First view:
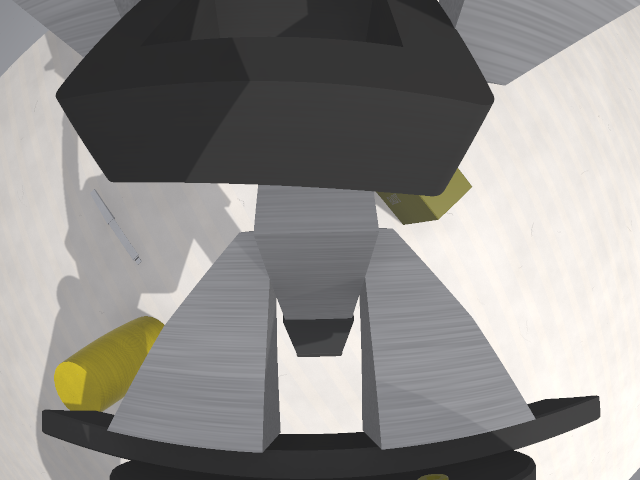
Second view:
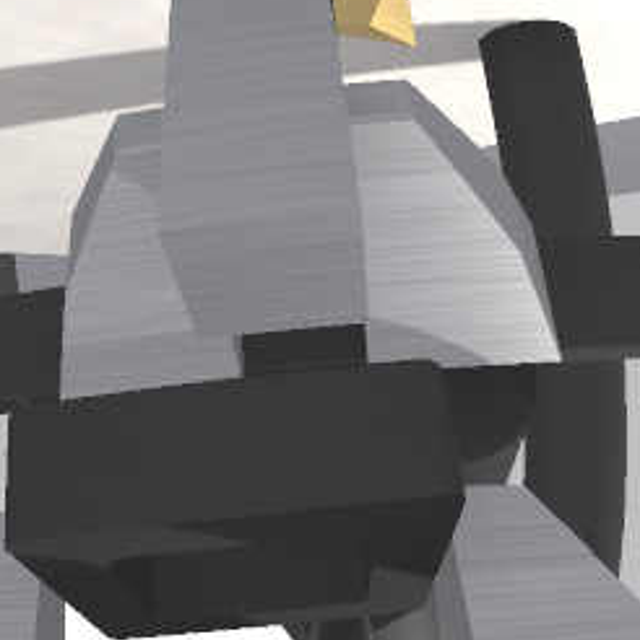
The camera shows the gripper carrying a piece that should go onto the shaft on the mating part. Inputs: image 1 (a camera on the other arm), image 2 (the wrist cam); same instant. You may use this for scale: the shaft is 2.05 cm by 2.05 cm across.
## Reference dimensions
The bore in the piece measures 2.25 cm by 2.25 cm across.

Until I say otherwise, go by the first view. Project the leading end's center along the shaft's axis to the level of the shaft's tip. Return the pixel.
(293, 184)
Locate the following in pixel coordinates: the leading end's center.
(283, 77)
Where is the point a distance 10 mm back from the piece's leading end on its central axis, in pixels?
(281, 7)
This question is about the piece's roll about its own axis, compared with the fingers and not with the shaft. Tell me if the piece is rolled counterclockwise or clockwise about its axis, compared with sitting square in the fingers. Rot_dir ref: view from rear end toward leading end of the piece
counterclockwise
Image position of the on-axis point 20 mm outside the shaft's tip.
(313, 89)
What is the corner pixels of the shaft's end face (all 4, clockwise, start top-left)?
(262, 144), (365, 142), (379, 231), (253, 234)
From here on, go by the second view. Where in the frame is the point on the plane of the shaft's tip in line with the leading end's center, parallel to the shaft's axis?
(237, 284)
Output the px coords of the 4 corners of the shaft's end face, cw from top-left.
(156, 232), (361, 208), (369, 322), (198, 339)
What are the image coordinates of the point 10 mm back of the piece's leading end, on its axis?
(249, 565)
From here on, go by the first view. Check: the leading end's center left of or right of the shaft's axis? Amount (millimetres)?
3.8 mm left
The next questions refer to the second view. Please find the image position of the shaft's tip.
(271, 279)
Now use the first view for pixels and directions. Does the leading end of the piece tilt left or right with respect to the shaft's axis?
left
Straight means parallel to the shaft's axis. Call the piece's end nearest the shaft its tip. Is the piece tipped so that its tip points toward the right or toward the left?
Its tip points toward the left.
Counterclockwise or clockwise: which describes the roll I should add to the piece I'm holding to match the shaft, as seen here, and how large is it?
Counterclockwise, 4°.
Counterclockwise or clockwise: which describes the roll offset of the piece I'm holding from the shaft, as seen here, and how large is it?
Clockwise, 4°.
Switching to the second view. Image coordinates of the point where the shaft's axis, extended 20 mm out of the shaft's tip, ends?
(278, 442)
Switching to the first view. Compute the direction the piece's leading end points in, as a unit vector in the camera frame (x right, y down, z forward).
[-0.05, 0.47, 0.88]
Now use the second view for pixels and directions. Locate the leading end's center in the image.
(241, 467)
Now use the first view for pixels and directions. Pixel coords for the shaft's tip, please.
(315, 182)
